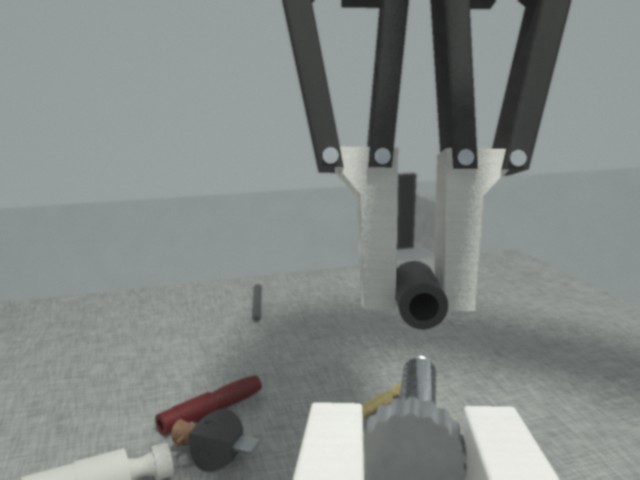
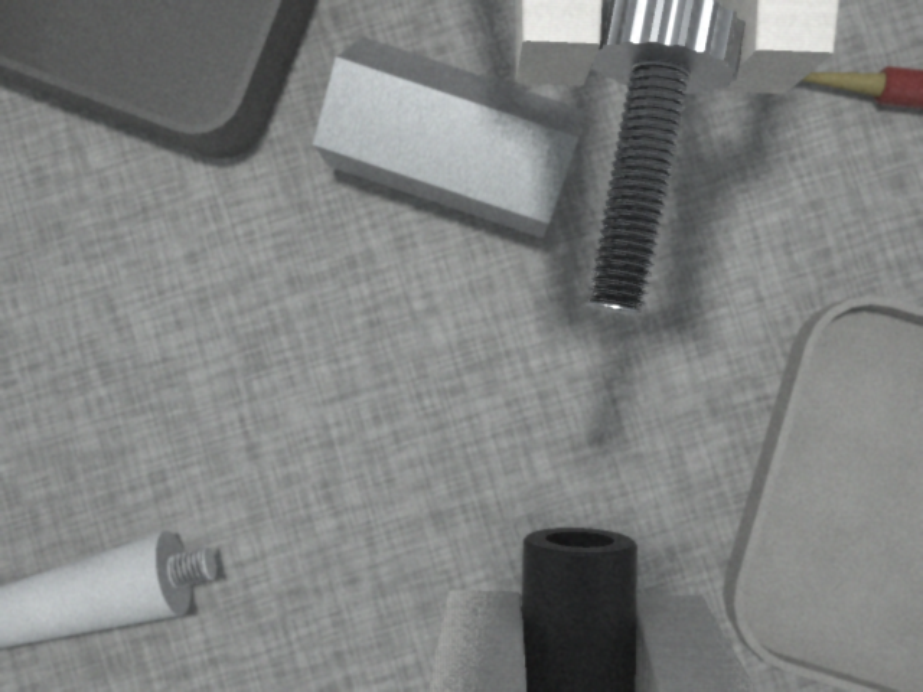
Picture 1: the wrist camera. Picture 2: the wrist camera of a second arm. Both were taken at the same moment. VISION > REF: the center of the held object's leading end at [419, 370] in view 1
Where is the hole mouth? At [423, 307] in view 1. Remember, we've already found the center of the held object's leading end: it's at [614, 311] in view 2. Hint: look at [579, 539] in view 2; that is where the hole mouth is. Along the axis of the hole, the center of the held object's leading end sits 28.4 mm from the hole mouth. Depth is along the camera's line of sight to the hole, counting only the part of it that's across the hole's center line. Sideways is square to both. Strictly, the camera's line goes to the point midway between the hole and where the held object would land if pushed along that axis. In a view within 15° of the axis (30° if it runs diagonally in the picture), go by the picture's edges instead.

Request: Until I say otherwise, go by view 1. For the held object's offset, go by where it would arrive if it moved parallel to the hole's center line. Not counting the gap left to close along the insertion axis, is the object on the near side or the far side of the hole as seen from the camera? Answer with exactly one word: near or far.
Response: far

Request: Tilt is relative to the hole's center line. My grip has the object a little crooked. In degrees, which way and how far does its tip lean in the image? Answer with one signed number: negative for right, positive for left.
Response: -9°

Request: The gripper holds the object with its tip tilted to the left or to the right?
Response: The tip is tilted to the right.

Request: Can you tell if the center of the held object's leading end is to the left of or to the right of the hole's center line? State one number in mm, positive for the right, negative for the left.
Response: -7

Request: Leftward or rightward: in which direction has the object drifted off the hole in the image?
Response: Leftward
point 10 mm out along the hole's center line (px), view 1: [429, 319]
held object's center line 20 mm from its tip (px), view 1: [416, 412]
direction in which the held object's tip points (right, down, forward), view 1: [0.19, -0.23, 0.95]
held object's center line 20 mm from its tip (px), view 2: [643, 159]
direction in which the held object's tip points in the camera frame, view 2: [-0.18, 0.98, 0.01]
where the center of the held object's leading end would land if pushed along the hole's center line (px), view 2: [611, 529]
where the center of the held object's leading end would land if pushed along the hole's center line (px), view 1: [406, 326]

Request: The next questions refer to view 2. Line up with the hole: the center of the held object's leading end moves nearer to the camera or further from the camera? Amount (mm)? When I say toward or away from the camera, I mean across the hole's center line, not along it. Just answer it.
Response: 7 mm nearer
